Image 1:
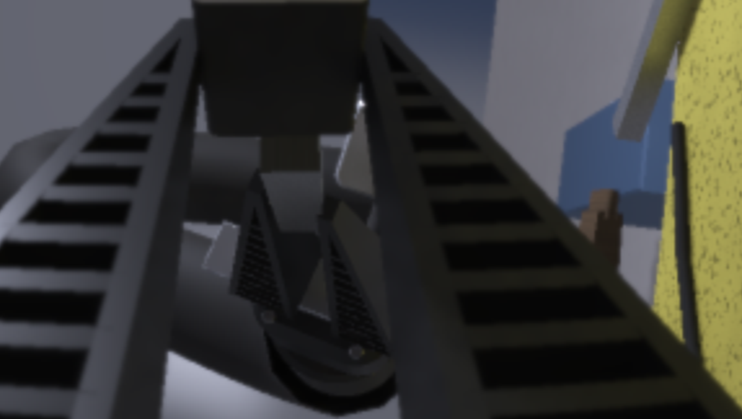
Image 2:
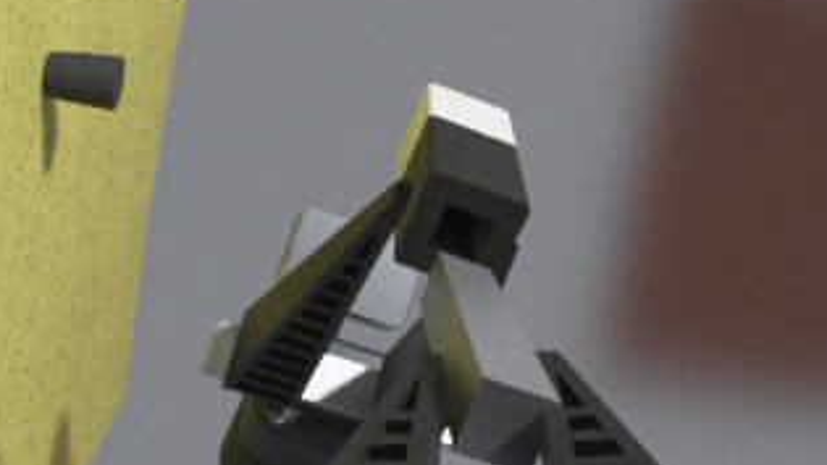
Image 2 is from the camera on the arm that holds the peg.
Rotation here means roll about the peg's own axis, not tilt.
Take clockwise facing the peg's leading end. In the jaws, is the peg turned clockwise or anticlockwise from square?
anticlockwise

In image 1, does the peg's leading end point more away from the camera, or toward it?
toward
